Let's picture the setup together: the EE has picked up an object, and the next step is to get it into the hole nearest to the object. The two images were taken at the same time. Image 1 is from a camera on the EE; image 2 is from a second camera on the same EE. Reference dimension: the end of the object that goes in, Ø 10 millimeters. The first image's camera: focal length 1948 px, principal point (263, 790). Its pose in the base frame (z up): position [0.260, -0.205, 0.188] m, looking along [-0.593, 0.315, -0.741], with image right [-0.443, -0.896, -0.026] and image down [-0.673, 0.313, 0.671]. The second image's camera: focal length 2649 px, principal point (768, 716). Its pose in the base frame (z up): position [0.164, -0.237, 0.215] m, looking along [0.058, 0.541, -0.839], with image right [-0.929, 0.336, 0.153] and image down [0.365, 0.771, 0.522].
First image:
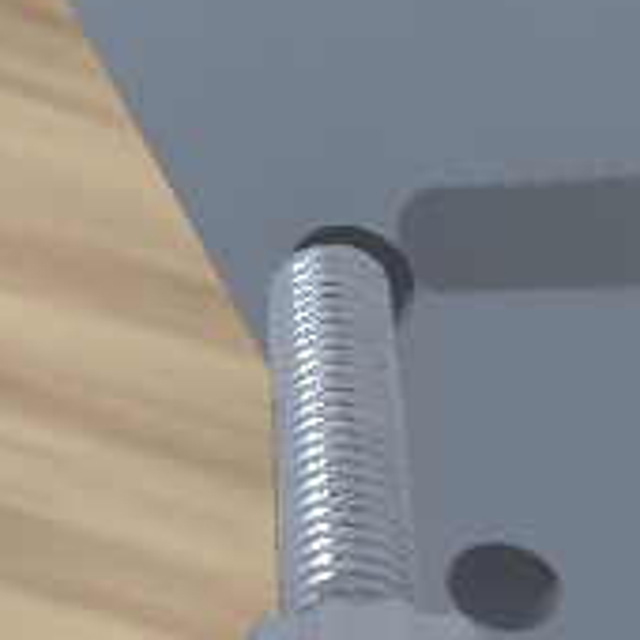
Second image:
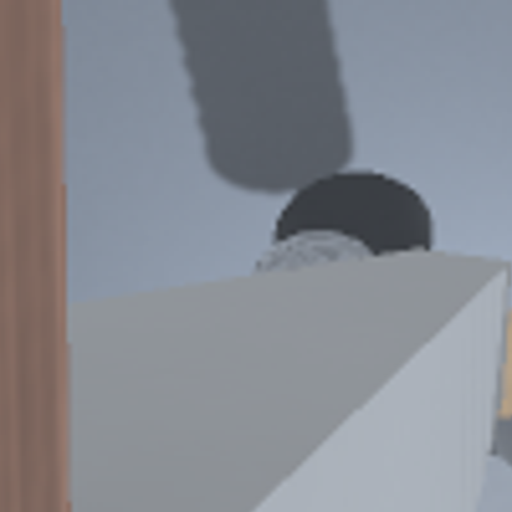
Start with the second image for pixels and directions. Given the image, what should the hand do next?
Tilt the object's back end 4° left and 16° away from the camera, pivoting on its tip. Shift the object 3.2 mm right. Then push it straight in.
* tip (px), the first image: (328, 293)
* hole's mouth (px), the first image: (350, 283)
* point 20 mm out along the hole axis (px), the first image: (286, 432)
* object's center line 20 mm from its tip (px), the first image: (339, 457)
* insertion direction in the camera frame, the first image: [0.27, -0.73, 0.63]
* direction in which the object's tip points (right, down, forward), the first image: [-0.02, -0.76, 0.65]
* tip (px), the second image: (318, 297)
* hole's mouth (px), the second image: (354, 238)
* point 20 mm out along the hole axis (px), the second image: (397, 424)
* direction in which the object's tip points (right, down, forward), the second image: [-0.29, -0.48, 0.83]
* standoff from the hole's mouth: 6.3 mm
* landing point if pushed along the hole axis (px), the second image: (307, 242)
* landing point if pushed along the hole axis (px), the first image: (348, 249)
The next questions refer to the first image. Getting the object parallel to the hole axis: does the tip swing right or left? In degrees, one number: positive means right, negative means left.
16
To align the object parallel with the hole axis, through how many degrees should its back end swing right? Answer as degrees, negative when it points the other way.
-16
